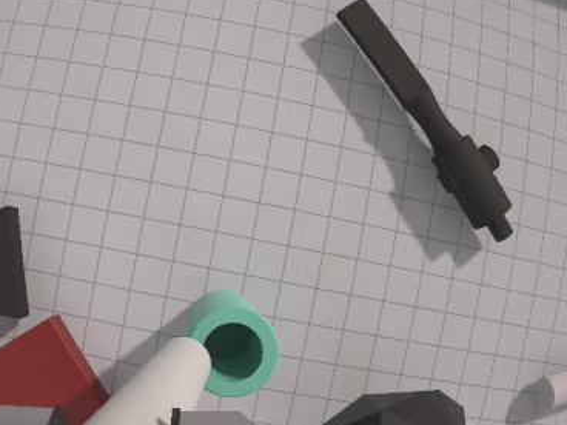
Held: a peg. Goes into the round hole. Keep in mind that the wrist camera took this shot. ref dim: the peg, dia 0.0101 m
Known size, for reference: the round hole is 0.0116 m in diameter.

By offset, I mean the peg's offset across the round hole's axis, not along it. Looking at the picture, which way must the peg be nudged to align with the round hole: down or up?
Up
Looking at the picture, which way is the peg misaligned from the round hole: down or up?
Down
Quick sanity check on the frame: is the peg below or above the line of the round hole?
Below
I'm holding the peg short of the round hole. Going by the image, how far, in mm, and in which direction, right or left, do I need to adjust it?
9.2 mm, right
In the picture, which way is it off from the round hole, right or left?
left
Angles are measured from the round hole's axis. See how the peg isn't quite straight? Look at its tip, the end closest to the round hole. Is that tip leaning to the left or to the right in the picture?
Right
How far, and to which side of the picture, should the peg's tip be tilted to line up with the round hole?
6° to the left
